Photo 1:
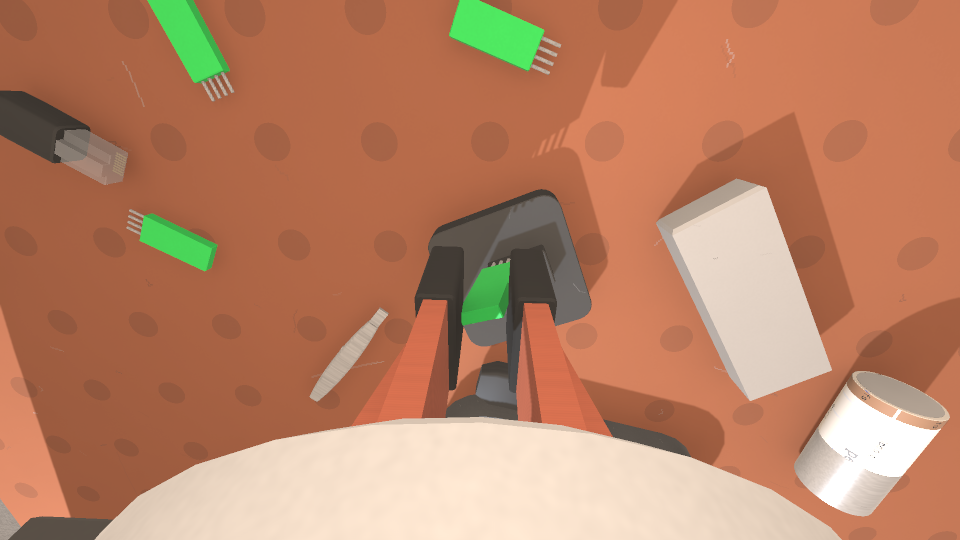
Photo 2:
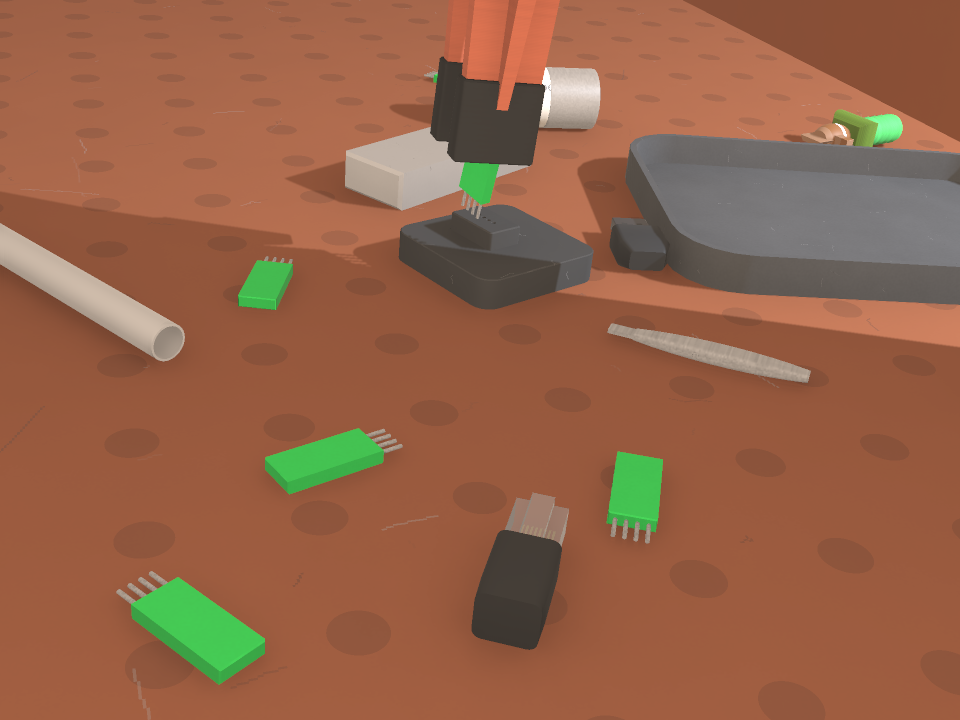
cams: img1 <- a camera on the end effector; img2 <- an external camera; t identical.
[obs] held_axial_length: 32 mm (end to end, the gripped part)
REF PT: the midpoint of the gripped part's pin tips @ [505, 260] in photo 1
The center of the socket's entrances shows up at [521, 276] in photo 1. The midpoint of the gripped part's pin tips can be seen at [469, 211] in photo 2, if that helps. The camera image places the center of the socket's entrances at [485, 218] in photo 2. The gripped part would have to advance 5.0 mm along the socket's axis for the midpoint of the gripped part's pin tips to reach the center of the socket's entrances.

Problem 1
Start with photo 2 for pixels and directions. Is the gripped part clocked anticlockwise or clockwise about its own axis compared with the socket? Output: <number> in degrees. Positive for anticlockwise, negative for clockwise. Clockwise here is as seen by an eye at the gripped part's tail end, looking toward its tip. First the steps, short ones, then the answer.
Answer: Across its tip, its midline runs from [461, 204] to [478, 218]
Matched to the socket, that would run from [461, 204] to [478, 218]
So it's rolled about 0°
Answer: 0
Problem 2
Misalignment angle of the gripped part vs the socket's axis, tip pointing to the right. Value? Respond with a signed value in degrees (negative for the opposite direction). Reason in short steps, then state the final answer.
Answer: Tip at [469, 211]
10 mm back along its center line: [476, 184]
If it were straight, that would be at [472, 181]
The difference has a component of 4.3 px to the right
At about 3.25 px/mm, that's 4.3 / 3.25 = 1.3 mm
Its tail end leans asin(1.3 / 10) = 7° that way, so its tip points to the left
Answer: -7
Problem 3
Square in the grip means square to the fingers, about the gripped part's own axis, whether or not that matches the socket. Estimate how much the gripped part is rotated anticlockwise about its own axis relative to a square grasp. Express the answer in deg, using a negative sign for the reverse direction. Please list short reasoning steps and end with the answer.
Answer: Across its tip, its midline runs from [461, 204] to [478, 218]
Square in the fingers, that would run from [466, 204] to [473, 219]
So it's rolled about 24° anticlockwise
Answer: 24
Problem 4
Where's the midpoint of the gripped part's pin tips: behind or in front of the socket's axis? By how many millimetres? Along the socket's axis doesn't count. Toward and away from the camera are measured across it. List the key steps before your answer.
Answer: Photo 2: tip at [469, 211], socket at [485, 218]
Photo 1: tip at [505, 260], socket at [521, 276]
Let g be the gap along the axis, d the offset away from photo 2's camera, and s the offset to the right in photo 2
s ≈ -5.3 mm
In photo 2 it looks 1.7 mm out along the axis: 0.93 g + 0.38 d = 1.7
In photo 1 it looks -4.5 mm across the axis (right is positive): 0.88 d - 0.47 s = -4.5
Solving: g = 5.1 mm, d = -7.9 mm
Answer: In front, 7.9 mm
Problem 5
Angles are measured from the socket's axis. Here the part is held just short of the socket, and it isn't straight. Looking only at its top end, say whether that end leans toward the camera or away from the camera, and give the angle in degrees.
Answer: Toward the camera, 9°
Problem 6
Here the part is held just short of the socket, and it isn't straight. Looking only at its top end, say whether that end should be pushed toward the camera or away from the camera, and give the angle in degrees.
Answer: Away from the camera, 9°
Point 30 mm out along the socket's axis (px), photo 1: [526, 323]
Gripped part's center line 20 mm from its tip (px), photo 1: [490, 292]
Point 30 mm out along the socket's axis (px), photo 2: [494, 128]
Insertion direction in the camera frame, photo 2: [-0.09, 0.87, 0.49]
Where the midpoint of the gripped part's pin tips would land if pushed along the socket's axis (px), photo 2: [468, 226]
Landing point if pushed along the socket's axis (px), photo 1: [505, 254]
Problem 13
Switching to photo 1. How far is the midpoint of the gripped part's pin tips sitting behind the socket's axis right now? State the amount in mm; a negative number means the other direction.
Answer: -8.1
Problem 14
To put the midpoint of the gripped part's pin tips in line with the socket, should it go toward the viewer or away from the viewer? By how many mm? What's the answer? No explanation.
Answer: Away, 8.1 mm
